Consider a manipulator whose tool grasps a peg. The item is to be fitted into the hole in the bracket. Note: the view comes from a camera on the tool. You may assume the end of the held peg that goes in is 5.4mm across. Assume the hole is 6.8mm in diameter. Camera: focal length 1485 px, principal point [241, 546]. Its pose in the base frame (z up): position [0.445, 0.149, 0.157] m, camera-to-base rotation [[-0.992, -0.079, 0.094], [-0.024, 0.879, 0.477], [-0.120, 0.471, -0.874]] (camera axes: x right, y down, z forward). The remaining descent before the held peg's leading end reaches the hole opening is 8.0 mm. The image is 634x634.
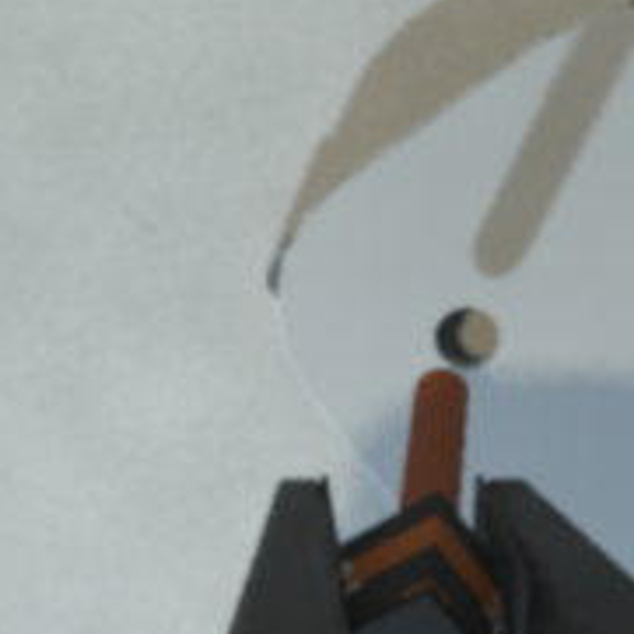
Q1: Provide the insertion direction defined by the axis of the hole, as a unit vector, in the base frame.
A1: [0.00, 0.00, -1.00]
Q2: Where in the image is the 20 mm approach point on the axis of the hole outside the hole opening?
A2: [469, 414]
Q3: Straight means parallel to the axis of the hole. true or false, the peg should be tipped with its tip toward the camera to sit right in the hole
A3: false
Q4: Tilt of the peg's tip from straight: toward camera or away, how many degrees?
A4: Toward, 6°
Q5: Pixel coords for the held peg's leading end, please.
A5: [442, 389]
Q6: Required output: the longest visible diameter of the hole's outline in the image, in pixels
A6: 66
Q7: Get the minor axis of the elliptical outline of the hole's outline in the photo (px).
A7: 61
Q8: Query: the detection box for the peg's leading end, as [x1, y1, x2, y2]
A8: [420, 370, 464, 408]
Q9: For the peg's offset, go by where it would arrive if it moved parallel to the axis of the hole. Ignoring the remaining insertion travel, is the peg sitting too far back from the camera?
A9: Yes.
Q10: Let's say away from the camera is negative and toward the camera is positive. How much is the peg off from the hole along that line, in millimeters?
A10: -2 mm
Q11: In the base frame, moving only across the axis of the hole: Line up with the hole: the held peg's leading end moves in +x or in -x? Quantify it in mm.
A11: 2 mm -x
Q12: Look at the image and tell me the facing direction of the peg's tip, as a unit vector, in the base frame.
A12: [-0.04, -0.11, -0.99]
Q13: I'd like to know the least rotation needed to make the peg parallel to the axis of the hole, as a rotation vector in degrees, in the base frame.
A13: [6, -2, 0]
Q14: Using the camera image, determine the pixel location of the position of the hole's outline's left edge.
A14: [433, 339]
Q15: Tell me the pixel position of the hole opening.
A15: [466, 338]
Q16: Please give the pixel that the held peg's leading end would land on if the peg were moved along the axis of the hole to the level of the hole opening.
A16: [442, 360]
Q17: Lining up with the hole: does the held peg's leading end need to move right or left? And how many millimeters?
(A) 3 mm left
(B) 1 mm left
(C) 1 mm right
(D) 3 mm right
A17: D
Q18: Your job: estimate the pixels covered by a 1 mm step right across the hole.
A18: 9.8
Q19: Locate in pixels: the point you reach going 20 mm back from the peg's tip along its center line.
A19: [430, 496]
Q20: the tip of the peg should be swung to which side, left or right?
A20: left
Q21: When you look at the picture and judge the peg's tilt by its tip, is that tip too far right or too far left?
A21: The tip is too far right.
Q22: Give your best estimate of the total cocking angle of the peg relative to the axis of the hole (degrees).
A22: 7
